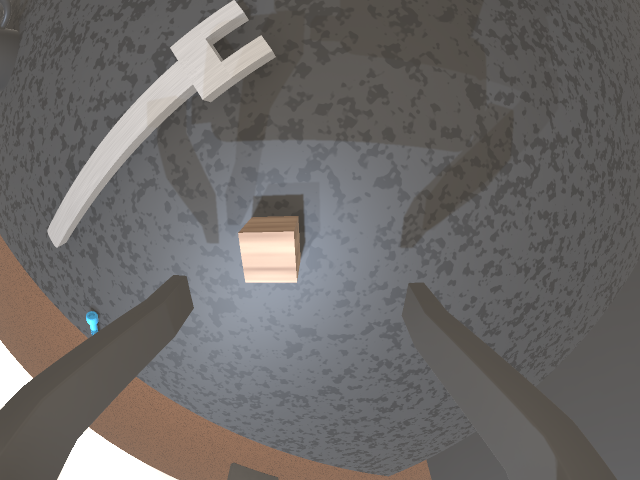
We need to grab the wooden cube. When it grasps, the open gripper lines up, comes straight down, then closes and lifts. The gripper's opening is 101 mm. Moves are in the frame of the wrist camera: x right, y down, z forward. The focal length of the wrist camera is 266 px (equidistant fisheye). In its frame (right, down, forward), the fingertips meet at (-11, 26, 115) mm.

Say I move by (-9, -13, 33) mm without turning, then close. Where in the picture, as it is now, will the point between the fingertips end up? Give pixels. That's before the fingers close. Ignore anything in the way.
(284, 263)

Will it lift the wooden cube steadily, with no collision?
Yes

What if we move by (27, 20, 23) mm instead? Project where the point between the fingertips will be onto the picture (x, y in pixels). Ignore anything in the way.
(348, 326)

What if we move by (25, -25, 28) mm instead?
(345, 242)

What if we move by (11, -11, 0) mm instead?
(318, 275)

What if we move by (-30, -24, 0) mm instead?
(228, 245)

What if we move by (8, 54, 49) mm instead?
(314, 360)

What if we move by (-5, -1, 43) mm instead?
(292, 281)

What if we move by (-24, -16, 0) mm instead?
(241, 263)
